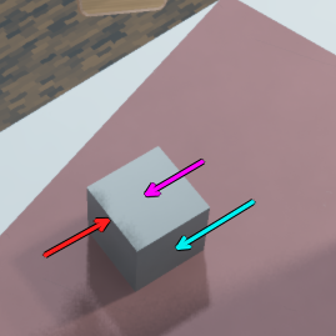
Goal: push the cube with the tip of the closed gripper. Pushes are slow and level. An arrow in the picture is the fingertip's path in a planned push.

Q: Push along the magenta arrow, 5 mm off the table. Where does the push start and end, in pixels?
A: From [202, 161] to [147, 194]

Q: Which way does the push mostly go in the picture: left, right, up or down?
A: left

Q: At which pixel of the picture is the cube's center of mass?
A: [146, 219]

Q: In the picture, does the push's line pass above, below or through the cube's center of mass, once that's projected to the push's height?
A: Above it

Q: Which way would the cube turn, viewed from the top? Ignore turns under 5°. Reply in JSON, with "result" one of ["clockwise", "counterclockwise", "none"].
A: {"result": "counterclockwise"}
